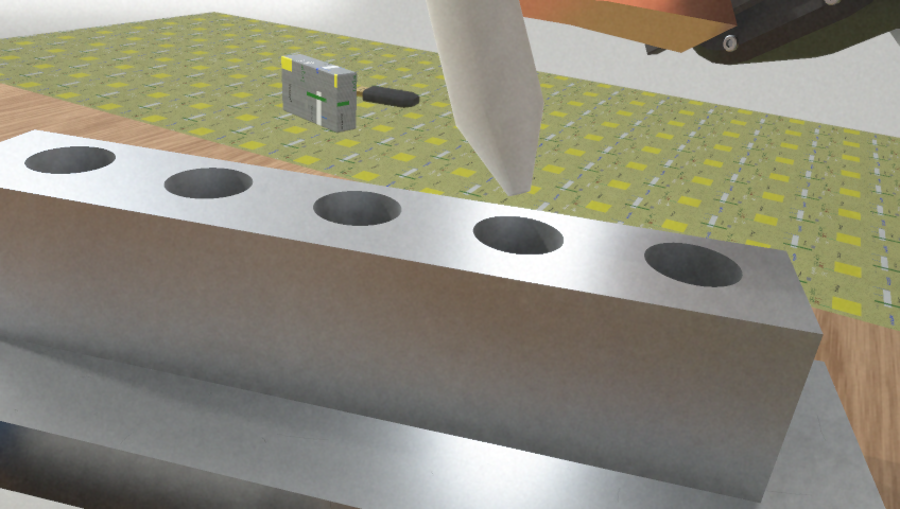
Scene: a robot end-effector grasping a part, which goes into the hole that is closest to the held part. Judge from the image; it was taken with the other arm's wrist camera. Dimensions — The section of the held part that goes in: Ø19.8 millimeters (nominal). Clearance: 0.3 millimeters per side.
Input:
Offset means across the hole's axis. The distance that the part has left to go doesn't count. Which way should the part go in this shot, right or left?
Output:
It should go right.

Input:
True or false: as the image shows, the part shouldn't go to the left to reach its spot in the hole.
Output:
True

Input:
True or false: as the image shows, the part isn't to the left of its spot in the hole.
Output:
False

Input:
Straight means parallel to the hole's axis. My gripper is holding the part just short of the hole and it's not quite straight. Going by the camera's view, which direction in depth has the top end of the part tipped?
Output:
Away from the camera

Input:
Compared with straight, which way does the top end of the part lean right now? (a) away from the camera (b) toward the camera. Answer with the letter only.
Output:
a

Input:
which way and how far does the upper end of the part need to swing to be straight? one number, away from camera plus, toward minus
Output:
-26°

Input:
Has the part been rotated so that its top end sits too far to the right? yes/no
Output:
no

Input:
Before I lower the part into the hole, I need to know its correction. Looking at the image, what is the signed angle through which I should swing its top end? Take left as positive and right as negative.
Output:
-21°
